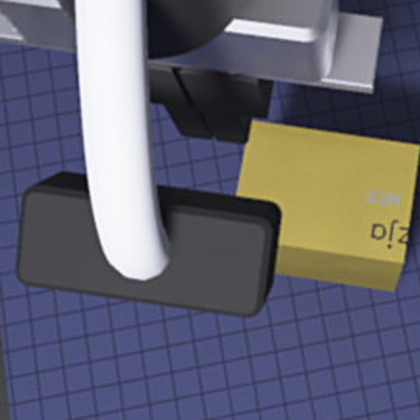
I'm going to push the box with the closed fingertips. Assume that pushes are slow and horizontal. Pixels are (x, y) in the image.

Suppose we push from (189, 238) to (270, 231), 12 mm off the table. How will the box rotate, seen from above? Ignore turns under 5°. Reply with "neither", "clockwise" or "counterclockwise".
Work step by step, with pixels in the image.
In the image, it goes mostly right.
The center of mass is at (327, 212). Projected to the push's height, it's at (329, 226).
The push's line passes through the center of mass.
Pushing right, through the center of mass, slides it with almost no turn.
Answer: neither
